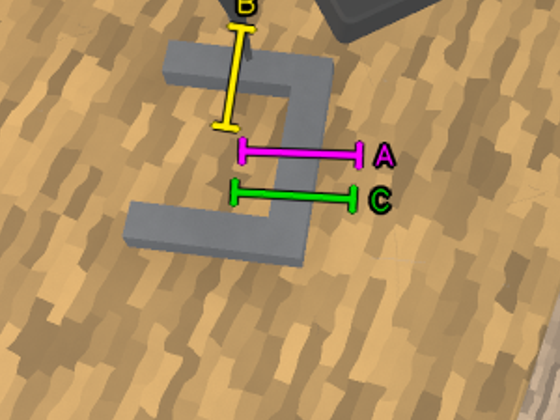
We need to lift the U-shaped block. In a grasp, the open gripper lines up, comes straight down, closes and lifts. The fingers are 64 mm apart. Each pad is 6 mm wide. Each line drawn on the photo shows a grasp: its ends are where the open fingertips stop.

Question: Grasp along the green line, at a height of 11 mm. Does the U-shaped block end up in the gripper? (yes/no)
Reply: yes
